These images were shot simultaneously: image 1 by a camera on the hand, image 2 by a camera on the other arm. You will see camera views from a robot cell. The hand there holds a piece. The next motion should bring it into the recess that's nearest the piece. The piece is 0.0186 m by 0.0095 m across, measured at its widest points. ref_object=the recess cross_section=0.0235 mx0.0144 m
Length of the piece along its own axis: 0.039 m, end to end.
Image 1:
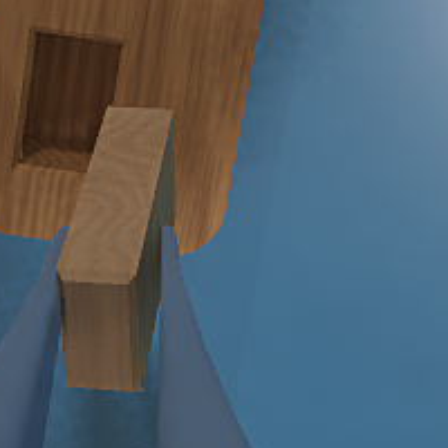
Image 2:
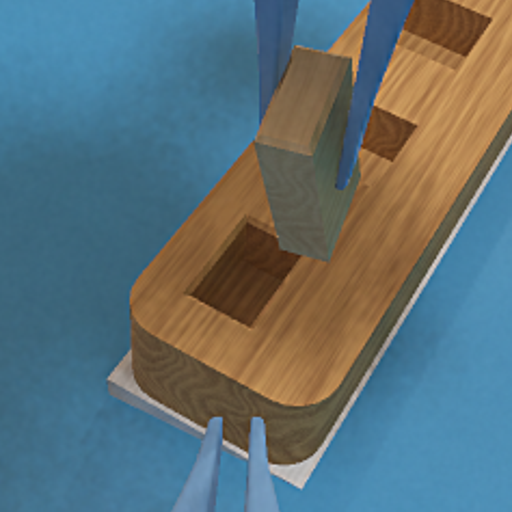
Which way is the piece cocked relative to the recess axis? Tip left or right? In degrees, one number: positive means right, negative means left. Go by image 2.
+10

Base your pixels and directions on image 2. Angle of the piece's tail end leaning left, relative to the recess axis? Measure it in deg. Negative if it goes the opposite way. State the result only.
+10

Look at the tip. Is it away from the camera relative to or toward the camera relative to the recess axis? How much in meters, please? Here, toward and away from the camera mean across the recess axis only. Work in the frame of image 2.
Toward, 0.0034 m

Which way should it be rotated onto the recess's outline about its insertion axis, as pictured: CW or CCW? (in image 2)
CW

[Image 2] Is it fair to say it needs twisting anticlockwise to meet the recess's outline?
No

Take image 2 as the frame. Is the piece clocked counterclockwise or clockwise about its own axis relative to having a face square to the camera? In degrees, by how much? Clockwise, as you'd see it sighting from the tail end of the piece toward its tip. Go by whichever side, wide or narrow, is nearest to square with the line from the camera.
Clockwise, 27 degrees

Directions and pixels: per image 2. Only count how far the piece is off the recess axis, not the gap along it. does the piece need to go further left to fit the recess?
yes

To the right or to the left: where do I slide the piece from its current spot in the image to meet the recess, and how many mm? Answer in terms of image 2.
To the left, 12.3 mm

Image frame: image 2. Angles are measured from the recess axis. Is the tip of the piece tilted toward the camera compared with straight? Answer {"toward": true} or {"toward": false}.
{"toward": false}

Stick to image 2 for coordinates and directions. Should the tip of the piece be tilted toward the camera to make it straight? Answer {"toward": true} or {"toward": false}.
{"toward": true}
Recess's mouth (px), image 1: (69, 106)
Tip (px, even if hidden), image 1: (143, 158)
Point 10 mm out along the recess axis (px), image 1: (64, 124)
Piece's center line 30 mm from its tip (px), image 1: (110, 291)
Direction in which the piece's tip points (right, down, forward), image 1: [0.14, -0.49, 0.86]
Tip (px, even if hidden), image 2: (321, 215)
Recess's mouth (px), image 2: (248, 269)
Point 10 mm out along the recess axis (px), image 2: (252, 240)
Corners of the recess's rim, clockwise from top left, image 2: (247, 219), (305, 248), (250, 324), (189, 292)
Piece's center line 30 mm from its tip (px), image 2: (307, 126)
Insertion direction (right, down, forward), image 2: [-0.09, 0.58, 0.81]
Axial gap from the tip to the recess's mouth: 0.0251 m
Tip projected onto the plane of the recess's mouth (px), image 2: (305, 292)
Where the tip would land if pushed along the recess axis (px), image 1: (145, 109)

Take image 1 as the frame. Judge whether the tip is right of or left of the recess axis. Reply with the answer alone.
Right

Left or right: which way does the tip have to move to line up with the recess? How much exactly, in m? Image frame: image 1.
Left, 0.0127 m
